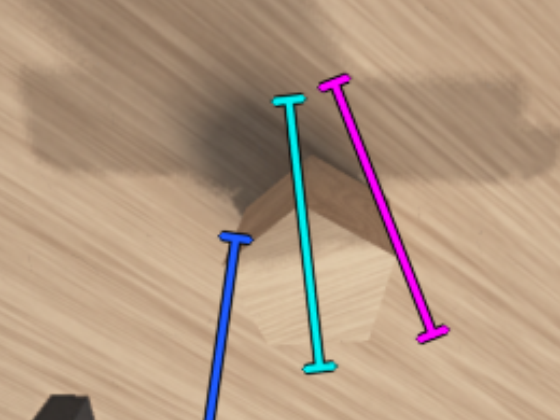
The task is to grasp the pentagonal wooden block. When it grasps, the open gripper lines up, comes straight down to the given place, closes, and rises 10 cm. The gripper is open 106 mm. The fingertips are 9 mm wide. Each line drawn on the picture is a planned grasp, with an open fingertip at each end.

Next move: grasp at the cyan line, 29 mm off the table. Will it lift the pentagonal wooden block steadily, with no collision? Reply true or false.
true
